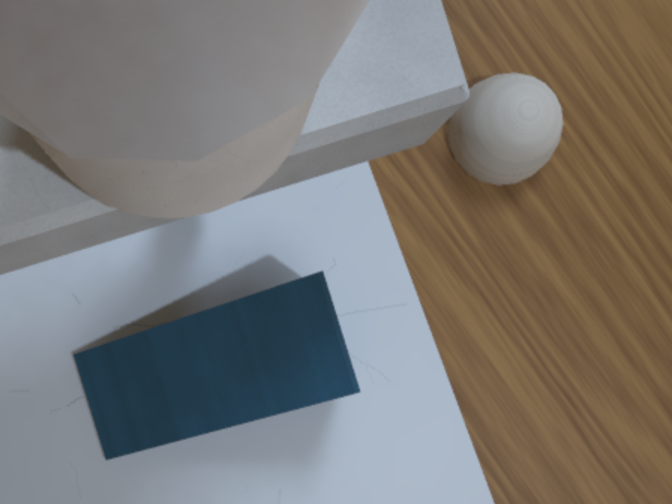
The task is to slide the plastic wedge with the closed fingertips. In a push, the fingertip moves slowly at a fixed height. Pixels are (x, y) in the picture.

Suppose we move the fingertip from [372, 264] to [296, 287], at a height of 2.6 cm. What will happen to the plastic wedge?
It slides, and turns counterclockwise by about 10° (seen from above).
